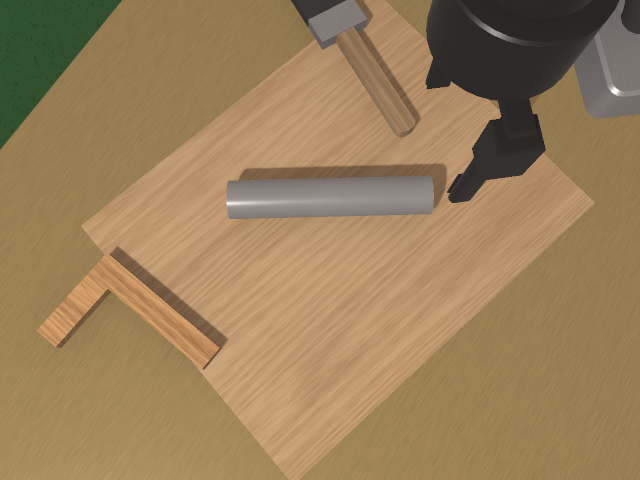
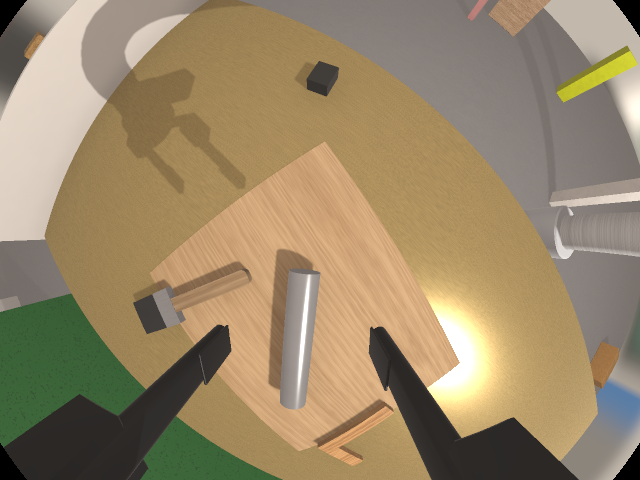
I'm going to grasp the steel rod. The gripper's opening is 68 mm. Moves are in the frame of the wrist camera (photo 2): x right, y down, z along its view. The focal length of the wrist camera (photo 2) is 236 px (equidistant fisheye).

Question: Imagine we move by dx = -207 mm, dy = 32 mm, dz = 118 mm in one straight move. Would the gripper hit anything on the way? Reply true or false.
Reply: false

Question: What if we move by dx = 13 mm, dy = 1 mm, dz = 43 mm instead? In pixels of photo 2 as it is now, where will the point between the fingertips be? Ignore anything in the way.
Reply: (324, 315)

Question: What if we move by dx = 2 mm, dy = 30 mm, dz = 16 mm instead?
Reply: (305, 376)

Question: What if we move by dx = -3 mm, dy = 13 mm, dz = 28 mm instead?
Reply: (297, 341)

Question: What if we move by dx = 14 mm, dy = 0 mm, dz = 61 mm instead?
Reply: (324, 306)

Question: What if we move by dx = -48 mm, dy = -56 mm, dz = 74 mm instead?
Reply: (245, 229)

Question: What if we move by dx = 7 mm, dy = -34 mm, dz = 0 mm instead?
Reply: (312, 272)

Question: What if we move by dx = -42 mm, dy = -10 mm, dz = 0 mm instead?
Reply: (214, 318)

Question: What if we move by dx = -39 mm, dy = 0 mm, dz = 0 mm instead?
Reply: (221, 336)
